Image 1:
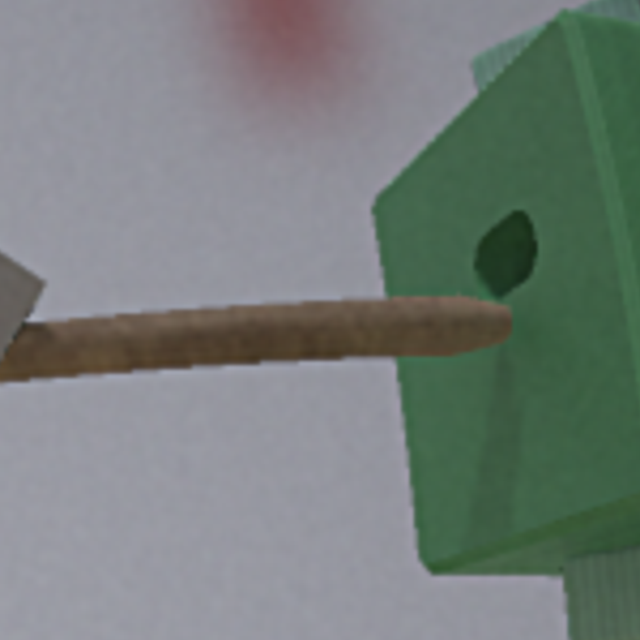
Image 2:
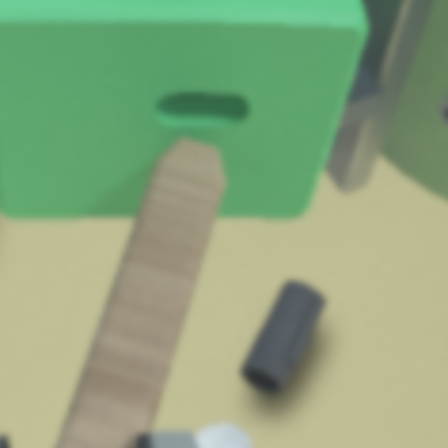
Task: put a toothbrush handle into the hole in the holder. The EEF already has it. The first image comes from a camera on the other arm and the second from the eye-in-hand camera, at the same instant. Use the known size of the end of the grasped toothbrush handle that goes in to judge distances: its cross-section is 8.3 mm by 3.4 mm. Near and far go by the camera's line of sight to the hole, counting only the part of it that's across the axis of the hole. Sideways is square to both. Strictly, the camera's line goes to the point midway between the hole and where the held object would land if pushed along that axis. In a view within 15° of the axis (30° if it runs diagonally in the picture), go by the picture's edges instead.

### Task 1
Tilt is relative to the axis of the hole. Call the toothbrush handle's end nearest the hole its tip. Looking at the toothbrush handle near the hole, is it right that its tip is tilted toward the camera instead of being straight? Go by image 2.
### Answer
No

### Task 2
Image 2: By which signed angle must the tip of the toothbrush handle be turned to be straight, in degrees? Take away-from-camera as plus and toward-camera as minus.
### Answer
-4°

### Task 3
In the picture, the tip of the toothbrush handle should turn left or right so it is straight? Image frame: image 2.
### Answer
left

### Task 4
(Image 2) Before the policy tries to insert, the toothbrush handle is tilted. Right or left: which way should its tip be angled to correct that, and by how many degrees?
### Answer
Left, 18 degrees

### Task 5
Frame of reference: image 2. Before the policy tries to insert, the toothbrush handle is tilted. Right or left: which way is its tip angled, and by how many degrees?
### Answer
Right, 18 degrees

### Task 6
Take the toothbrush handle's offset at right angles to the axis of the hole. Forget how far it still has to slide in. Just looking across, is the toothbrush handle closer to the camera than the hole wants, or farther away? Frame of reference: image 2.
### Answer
farther away

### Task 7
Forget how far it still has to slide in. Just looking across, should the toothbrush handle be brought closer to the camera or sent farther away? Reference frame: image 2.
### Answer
closer

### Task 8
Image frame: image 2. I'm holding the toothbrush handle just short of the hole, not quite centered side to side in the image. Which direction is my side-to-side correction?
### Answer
Rightward.

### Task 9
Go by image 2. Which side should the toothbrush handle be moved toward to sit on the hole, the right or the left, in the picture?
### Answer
right

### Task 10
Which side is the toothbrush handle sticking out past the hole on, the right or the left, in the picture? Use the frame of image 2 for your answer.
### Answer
left
